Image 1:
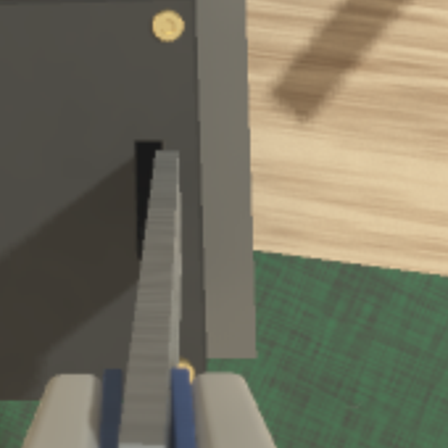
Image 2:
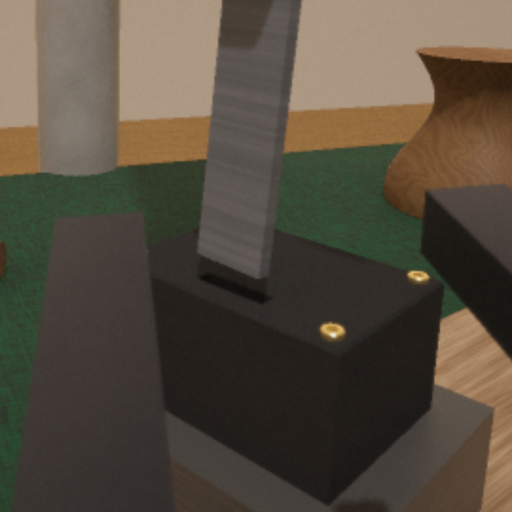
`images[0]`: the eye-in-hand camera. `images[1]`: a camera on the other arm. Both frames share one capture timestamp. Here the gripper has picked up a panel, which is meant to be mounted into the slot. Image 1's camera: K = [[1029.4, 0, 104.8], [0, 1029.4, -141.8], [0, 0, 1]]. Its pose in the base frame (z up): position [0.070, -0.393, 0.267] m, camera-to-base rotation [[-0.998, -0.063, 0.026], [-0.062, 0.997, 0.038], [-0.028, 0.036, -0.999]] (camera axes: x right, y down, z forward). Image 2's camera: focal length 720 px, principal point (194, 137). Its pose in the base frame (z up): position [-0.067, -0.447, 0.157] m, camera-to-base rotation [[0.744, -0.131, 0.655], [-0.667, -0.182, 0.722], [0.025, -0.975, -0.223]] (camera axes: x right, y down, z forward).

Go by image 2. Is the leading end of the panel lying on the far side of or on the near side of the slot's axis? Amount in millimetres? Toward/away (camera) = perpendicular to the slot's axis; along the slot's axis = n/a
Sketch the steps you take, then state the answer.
Image 2: tip at (231, 264), slot at (234, 287)
Image 1: tip at (168, 207), slot at (150, 199)
Let g be the gap along the axis, d the offset away from image 2's camera, and s the offset to the right in image 2
s ≈ -0.9 mm
In image 2 it looks 5.8 mm out along the axis: 0.91 g + 0.41 d = 5.8
In image 1 it looks 3.2 mm across the axis (right is positive): -0.79 d - 0.62 s = 3.2
Solving: g = 7.9 mm, d = -3.3 mm
Answer: 3.3 mm to the near side
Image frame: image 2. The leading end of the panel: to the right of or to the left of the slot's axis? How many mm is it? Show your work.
Tip at (231, 264), slot at (234, 287)
Gap along the axis ≈ 7.9 mm
Pushed straight in, it lands at (230, 292)
Its miss has a component of 3.3 px left
Scale that way ≈ 3.75 px/mm
Offset = 3.3 / 3.75 = 0.9 mm
Answer: 0.9 mm left
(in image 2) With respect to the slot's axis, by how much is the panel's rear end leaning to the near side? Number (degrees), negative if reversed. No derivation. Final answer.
-1
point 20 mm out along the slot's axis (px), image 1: (152, 242)
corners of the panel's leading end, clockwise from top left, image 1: (156, 149), (178, 149), (181, 265), (158, 265)
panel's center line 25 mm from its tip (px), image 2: (241, 172)
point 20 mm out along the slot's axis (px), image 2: (237, 216)
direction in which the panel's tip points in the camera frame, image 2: [-0.09, 0.97, 0.21]
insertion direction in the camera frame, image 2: [-0.02, 0.97, 0.22]
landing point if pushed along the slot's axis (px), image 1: (167, 191)
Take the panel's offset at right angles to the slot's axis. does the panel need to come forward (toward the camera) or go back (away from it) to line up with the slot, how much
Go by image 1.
back, 1.3 mm
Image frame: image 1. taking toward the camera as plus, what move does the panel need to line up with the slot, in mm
-1.3 mm
